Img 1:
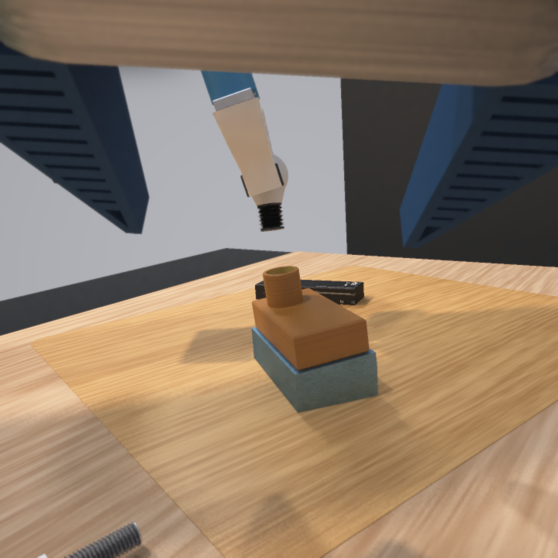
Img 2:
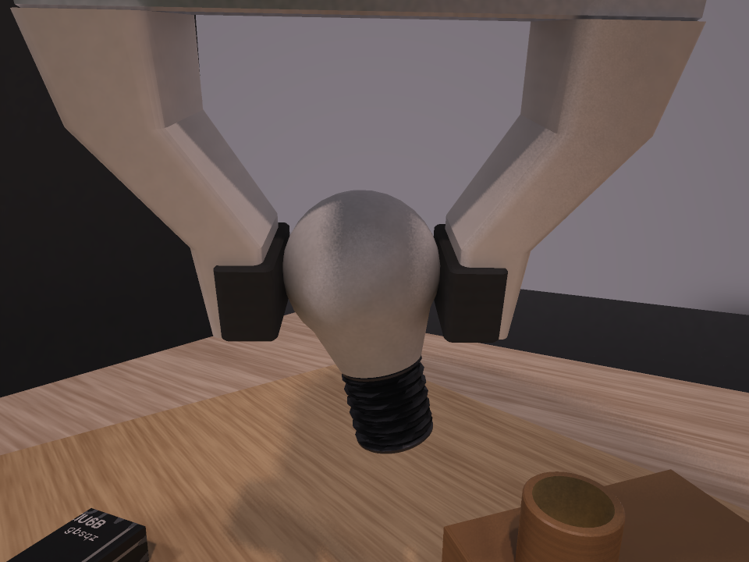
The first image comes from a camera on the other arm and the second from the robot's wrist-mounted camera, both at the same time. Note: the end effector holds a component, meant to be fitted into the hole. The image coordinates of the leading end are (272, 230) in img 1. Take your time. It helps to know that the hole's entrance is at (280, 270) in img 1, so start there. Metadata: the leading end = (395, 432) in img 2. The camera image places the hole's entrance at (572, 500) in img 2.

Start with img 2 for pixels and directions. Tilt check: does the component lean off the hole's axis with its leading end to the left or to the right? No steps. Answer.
Right

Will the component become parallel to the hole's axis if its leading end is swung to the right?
No

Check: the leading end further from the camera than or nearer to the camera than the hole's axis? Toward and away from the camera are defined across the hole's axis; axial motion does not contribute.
Nearer

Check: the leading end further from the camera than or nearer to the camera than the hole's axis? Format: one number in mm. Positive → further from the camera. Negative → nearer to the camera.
-13
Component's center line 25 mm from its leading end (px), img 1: (267, 192)
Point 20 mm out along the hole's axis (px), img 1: (275, 237)
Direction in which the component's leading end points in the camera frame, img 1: [0.13, 0.99, 0.04]
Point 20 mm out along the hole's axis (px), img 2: (582, 421)
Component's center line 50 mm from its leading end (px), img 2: (346, 197)
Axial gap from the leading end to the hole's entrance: 19 mm
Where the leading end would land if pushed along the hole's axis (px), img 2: (393, 508)
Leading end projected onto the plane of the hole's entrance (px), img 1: (276, 257)

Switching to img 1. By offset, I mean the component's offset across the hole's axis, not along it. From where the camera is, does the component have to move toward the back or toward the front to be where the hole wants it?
front
